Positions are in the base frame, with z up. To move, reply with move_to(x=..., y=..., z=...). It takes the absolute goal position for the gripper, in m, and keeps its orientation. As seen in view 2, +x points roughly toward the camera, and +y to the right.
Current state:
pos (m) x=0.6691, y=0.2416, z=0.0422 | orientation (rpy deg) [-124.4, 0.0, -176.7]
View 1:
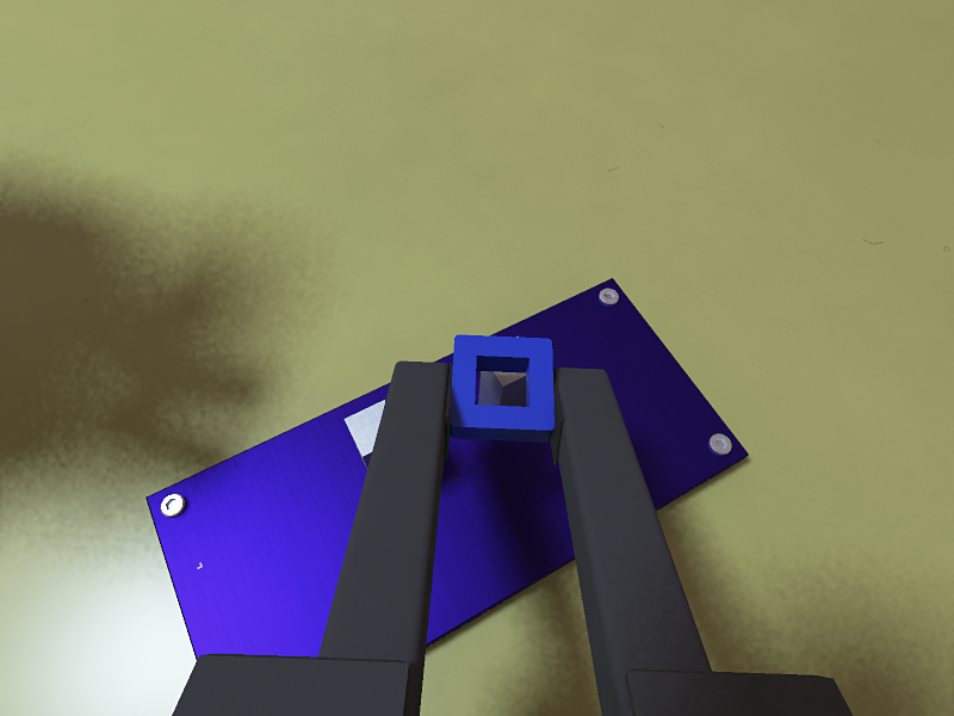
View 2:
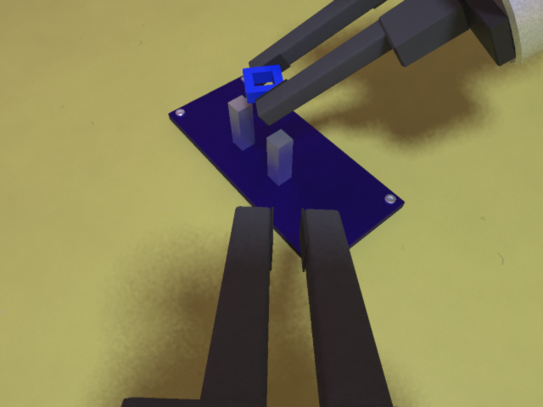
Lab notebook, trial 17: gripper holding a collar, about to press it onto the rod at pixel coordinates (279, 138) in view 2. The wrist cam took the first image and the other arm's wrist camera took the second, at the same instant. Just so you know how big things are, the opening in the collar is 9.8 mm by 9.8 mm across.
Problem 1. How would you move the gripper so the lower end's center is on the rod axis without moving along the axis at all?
move_to(x=0.6935, y=0.2471, z=0.0422)
